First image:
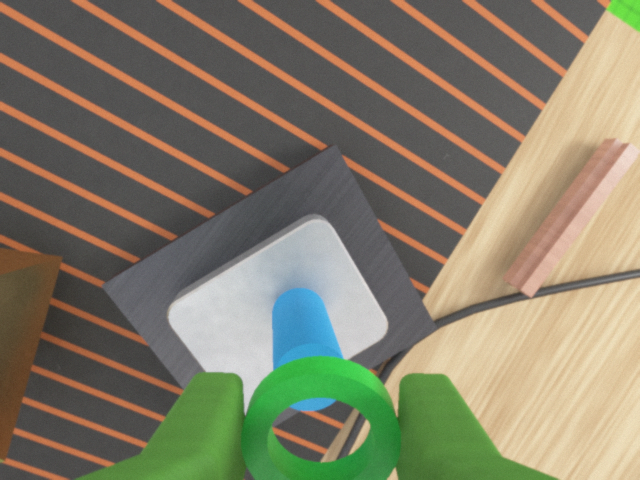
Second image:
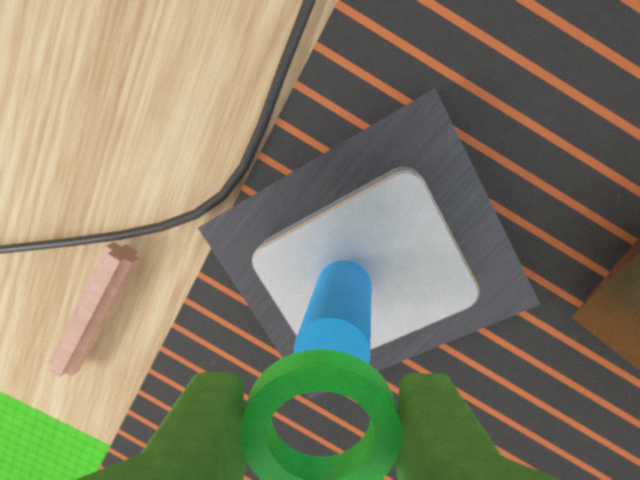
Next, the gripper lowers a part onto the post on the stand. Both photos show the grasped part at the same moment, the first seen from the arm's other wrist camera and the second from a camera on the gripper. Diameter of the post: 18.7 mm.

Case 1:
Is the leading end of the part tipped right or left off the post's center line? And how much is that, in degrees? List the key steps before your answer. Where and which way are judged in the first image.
Leading end at [321, 421]
10 mm back along its center line: [320, 460]
If it were straight, that would be at [328, 458]
The difference has a component of 7.5 px left
At about 5.71 px/mm, that's 7.5 / 5.71 = 1.3 mm
Its rear end leans asin(1.3 / 10) = 7° that way, so its leading end points right
=> right, 7°
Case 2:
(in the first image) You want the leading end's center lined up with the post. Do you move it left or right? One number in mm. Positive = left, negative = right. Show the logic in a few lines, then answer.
Leading end at [321, 421], post at [310, 378]
Gap along the axis ≈ 19.2 mm
Pushed straight on, it lands at [311, 370]
Its miss has a component of 1.8 px right
Scale that way ≈ 4.05 px/mm
Offset = 1.8 / 4.05 = 0.4 mm
=> 0.4
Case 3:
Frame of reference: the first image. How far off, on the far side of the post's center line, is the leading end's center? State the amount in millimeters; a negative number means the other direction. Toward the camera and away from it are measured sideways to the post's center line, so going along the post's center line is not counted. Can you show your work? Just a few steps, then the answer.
The first image: leading end at [321, 421], post at [310, 378]
The second image: leading end at [321, 415], post at [331, 352]
Let g be the gap along the axis, d the offset away from the first image's camera, and s the offset to the right in the first image
s ≈ 0.5 mm
In the first image it looks 8.4 mm out along the axis: 0.53 g + 0.85 d = 8.4
In the second image it looks 12.3 mm out along the axis: 0.54 g - 0.8 d + 0.26 s = 12.3
Solving: g = 19.3 mm, d = -2.2 mm
=> -2.2
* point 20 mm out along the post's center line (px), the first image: [320, 433]
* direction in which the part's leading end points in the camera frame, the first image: [0.00, -0.25, 0.97]
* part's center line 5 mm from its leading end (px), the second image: [320, 433]
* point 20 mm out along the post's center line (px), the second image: [321, 409]
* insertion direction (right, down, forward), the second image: [0.13, -0.29, 0.95]
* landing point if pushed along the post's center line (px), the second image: [331, 360]
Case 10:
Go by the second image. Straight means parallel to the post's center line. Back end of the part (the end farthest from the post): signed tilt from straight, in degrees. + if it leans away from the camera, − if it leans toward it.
-3°
